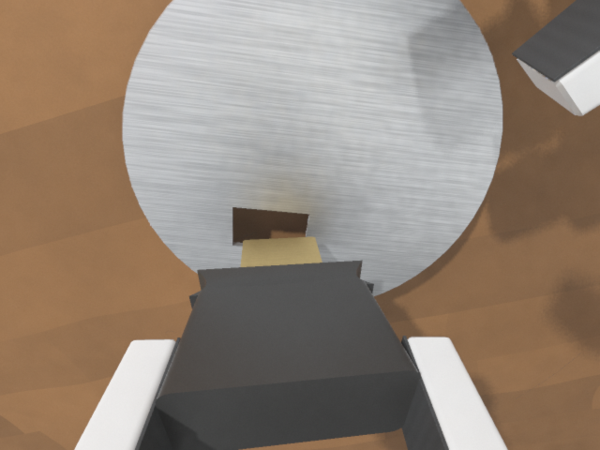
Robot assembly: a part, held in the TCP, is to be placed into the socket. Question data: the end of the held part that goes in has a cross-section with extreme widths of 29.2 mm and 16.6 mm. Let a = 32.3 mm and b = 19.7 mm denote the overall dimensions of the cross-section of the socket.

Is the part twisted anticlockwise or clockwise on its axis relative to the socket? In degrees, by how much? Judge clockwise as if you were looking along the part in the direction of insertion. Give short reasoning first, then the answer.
Across its tip, its midline runs from (246, 255) to (312, 252)
Matched to the socket, that would run from (246, 253) to (312, 255)
So it's rolled about 6° anticlockwise
=> Anticlockwise, 6°
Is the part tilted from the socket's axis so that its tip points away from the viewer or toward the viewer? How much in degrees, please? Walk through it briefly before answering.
Tip at (279, 254)
50 mm back along its center line: (288, 356)
If it were straight, that would be at (273, 362)
The difference has a component of 6.0 px toward the viewer
At about 2.18 px/mm, that's 6.0 / 2.18 = 2.8 mm
Its back end leans asin(2.8 / 50) = 3° that way, so its tip points away from the viewer
=> Away, 3°
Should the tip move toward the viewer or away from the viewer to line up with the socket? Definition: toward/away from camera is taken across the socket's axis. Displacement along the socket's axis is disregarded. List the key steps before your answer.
Tip at (279, 254), socket at (269, 230)
Gap along the axis ≈ 8.4 mm
Pushed straight in, it lands at (280, 242)
Its miss has a component of 11.4 px away from the viewer
Scale that way ≈ 1.87 px/mm
Offset = 11.4 / 1.87 = 6.1 mm
=> Toward
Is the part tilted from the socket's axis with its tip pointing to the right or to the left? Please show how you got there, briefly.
Tip at (279, 254)
50 mm back along its center line: (288, 356)
If it were straight, that would be at (273, 362)
The difference has a component of 14.5 px to the right
At about 3.56 px/mm, that's 14.5 / 3.56 = 4.1 mm
Its back end leans asin(4.1 / 50) = 5° that way, so its tip points to the left
=> Left
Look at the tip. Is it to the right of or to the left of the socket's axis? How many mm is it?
Right, 5.1 mm
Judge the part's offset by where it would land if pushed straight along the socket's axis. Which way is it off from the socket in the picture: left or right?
Right
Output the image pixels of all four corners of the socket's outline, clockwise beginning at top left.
(232, 207), (309, 214), (303, 251), (232, 245)
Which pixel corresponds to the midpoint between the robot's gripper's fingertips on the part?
(292, 361)
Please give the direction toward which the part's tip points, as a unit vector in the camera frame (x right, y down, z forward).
[-0.11, -0.49, 0.87]
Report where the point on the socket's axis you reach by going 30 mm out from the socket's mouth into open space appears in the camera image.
(264, 277)
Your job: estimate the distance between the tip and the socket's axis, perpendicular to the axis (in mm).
8.0 mm
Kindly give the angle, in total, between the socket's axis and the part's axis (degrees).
6°
